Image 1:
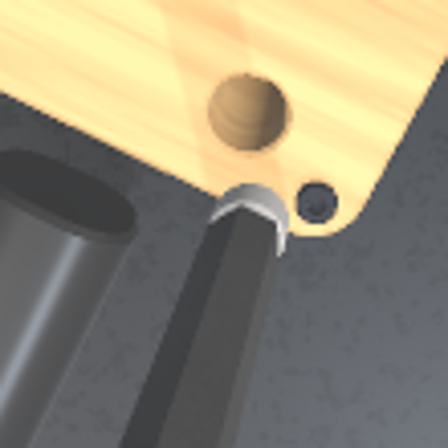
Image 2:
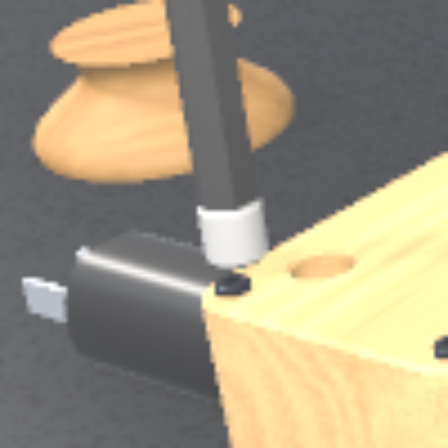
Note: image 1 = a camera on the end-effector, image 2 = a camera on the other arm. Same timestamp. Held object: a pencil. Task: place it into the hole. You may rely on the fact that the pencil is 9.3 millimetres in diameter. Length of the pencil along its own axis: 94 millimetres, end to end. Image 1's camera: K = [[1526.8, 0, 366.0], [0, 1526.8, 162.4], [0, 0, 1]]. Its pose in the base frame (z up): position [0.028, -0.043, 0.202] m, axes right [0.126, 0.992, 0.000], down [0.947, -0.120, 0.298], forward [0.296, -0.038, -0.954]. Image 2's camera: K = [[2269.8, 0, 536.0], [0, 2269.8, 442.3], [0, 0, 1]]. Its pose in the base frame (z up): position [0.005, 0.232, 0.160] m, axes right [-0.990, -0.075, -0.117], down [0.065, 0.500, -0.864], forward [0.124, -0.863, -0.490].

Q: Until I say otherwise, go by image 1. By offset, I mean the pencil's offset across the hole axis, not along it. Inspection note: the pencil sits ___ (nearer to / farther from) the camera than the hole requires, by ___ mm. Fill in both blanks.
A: Farther from, 12.2 mm
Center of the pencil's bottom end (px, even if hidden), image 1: (252, 217)
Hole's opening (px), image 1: (247, 114)
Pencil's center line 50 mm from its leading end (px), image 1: (197, 386)
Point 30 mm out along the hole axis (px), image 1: (225, 193)
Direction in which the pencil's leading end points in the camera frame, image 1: [0.03, -0.27, 0.96]
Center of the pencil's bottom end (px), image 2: (238, 259)
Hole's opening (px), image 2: (322, 263)
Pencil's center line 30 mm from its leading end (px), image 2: (206, 63)
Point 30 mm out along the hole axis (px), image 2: (287, 68)
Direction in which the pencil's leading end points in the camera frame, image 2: [0.09, 0.88, 0.47]
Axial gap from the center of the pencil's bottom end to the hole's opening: 1.2 mm
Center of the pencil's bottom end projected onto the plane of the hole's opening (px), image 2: (239, 266)
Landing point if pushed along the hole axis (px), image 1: (252, 213)
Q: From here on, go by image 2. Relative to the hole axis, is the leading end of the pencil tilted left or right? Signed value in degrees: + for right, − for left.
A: -2
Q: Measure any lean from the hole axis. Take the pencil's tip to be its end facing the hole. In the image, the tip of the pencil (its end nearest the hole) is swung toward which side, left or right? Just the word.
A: left
